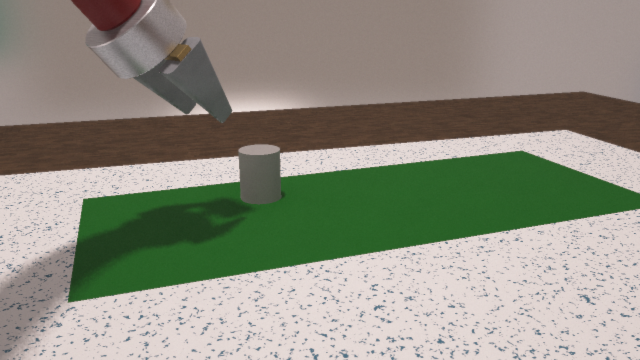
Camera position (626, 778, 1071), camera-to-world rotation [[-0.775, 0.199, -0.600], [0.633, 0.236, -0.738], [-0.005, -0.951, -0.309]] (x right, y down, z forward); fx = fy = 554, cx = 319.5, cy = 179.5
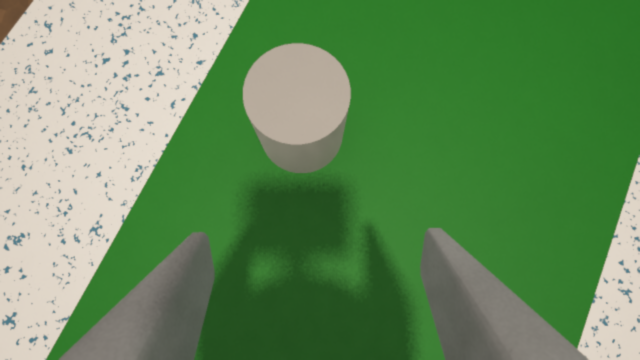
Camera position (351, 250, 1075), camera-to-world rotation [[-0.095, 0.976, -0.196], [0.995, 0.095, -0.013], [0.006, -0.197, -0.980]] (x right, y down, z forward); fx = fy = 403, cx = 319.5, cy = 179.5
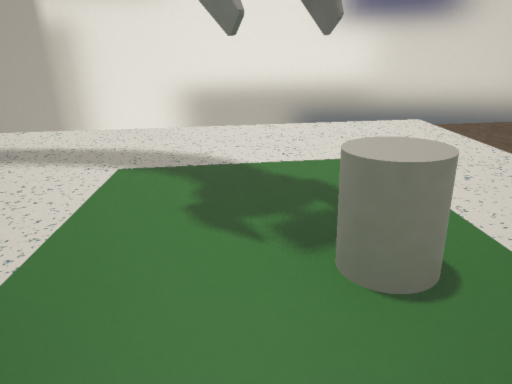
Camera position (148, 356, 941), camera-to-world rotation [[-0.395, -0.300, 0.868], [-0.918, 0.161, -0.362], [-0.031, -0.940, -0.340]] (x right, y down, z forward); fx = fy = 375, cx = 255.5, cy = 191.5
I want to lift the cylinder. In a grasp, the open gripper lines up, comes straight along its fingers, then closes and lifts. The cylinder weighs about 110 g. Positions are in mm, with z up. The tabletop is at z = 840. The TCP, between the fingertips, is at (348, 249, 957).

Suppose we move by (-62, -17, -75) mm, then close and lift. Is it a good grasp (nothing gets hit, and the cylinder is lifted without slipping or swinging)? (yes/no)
yes

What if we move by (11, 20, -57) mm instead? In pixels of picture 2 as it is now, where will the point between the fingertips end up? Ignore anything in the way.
(361, 286)

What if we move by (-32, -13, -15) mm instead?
(288, 156)

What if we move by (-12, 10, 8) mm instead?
(357, 213)

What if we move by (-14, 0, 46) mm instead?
(324, 172)
